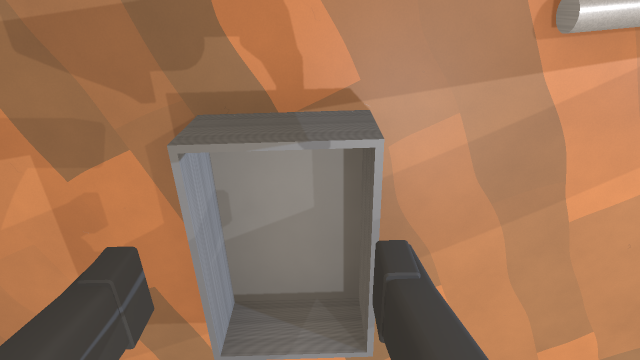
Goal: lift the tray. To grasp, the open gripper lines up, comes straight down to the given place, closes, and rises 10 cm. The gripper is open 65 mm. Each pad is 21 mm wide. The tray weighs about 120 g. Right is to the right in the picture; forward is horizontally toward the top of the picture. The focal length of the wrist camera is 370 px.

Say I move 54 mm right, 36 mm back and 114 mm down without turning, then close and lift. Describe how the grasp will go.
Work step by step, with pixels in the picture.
Open fingertips: [324, 197] and [431, 194]
Their height above the table: 12 mm
Way in: clear.
The fingers overlap it by 38 mm from their tips.
Width at the pads: 3 mm
Once gripped, the pads press on it head-on.
Weight: about 120 g
Center of mass: [289, 234], 52 mm horizontally from the middle of where it's gripped
The pads can hold that.
Answer: It's held firmly, and lifts cleanly.
